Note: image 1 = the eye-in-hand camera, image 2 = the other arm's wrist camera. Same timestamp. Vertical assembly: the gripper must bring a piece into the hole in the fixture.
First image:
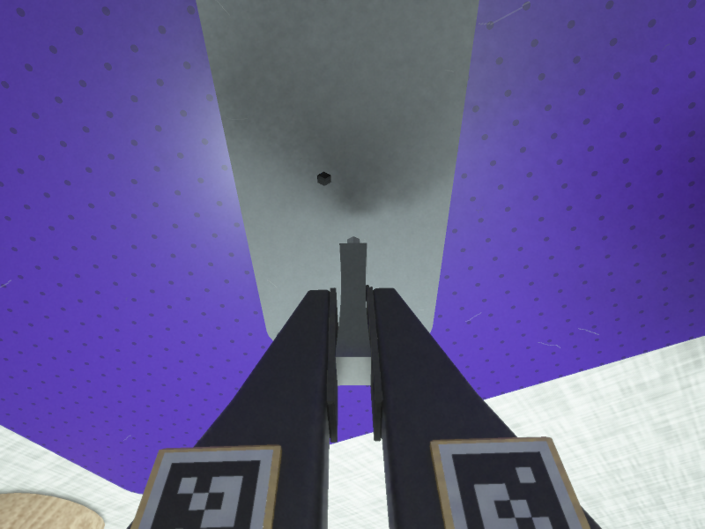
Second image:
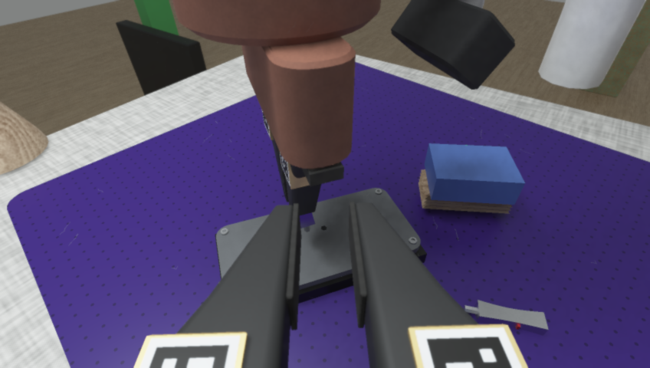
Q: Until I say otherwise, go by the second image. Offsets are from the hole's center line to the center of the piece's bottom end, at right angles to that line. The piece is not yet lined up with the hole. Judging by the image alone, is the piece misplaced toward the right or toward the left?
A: Toward the left
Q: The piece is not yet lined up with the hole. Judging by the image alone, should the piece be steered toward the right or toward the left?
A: Toward the right
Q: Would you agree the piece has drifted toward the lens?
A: Yes
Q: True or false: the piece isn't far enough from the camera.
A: True
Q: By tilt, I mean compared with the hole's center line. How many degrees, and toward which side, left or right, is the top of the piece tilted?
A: 5 degrees, left
